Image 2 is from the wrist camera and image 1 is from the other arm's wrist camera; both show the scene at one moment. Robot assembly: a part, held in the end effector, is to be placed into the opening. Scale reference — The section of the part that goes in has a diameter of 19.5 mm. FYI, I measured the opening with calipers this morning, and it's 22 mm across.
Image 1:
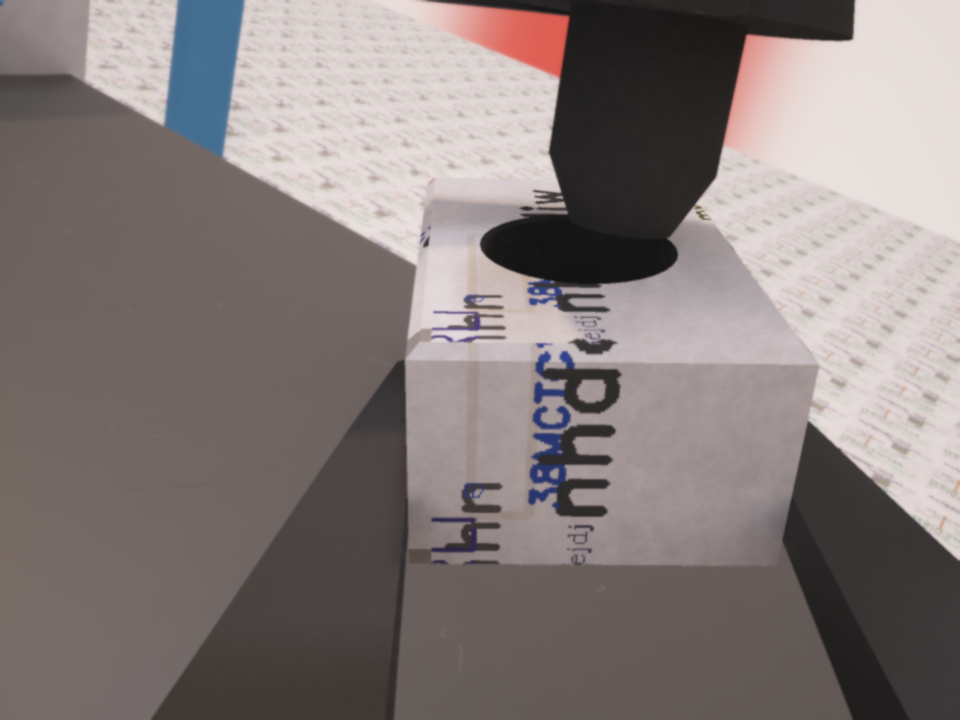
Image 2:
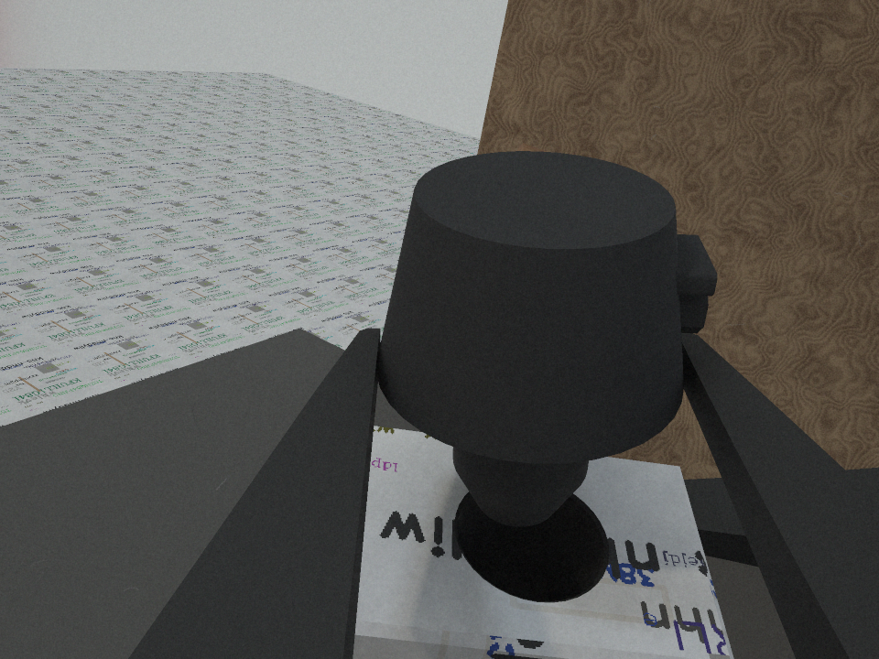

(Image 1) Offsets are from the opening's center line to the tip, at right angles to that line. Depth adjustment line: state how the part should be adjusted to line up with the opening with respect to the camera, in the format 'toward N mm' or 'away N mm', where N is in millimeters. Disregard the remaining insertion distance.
toward 3.2 mm
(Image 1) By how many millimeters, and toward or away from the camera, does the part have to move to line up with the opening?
3.2 mm toward the camera.
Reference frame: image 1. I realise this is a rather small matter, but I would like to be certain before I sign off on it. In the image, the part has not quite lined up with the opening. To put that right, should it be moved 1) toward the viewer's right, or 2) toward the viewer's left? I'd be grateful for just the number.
2
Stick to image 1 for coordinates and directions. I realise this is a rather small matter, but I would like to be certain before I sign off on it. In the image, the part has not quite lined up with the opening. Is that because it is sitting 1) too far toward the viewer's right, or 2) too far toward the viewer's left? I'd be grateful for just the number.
1
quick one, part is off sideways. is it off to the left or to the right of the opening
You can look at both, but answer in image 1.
to the right
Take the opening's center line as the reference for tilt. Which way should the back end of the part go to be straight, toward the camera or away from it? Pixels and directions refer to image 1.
Toward the camera, by 9°.
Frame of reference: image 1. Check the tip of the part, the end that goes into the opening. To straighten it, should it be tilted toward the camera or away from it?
Away from it
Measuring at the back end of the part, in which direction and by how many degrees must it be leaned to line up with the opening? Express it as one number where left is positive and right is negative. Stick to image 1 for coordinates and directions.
+5°
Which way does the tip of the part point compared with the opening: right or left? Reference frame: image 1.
Left
